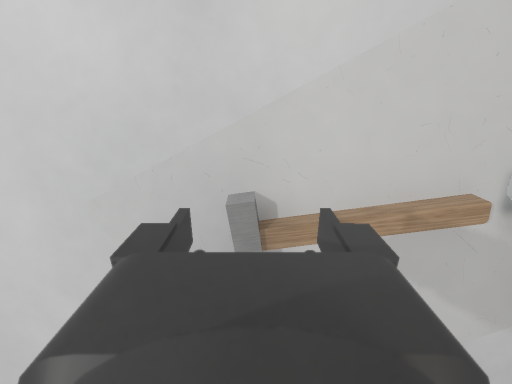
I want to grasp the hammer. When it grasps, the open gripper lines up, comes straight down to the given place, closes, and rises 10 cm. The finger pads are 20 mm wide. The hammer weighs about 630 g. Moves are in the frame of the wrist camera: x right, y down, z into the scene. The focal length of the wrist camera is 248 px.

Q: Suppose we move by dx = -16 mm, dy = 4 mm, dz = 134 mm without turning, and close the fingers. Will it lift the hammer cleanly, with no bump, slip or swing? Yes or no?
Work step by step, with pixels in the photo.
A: Open fingertips: [209, 211] and [271, 211]
Their height above the table: 9 mm
Way in: clear.
The fingers overlap it by 20 mm from their tips.
Width at the pads: 32 mm
Once gripped, the pads press on it head-on.
Weight: about 630 g
Center of mass: [262, 233], 31 mm horizontally from the middle of where it's gripped
The pads can hold that.
Answer: Yes

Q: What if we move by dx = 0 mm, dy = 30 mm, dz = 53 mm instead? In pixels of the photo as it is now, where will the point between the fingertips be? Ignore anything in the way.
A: [254, 255]

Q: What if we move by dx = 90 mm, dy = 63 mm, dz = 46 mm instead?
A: [381, 304]

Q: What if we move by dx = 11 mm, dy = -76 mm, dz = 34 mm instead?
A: [272, 102]

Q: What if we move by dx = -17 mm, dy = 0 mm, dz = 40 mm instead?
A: [231, 216]

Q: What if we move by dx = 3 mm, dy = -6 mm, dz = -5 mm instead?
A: [260, 213]

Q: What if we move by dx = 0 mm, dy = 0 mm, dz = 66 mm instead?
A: [255, 213]

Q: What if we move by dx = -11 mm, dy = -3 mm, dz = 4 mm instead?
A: [234, 217]
